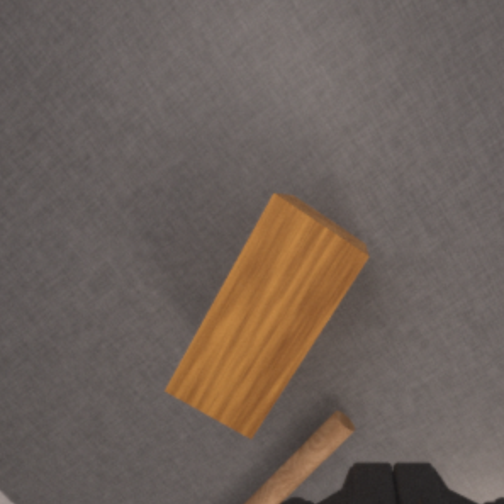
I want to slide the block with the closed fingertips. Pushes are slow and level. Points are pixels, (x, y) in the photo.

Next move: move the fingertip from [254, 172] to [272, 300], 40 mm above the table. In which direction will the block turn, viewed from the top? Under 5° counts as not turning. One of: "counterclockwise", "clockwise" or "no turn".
clockwise
